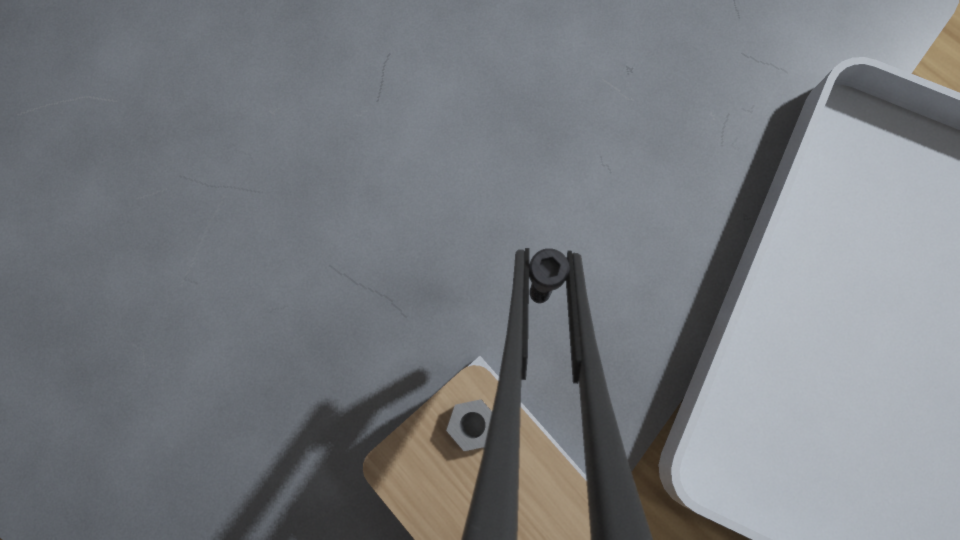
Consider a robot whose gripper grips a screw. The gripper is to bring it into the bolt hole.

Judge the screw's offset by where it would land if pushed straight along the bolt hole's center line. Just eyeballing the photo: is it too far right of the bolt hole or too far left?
It's too far right.
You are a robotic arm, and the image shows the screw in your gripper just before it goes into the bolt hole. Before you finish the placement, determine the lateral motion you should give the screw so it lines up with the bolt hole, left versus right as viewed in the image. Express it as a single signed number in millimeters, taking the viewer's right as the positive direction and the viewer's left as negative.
-19 mm
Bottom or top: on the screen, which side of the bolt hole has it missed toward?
top
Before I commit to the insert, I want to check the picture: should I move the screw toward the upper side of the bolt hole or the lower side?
Move it toward the lower side in the picture.
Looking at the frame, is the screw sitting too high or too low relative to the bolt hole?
Too high
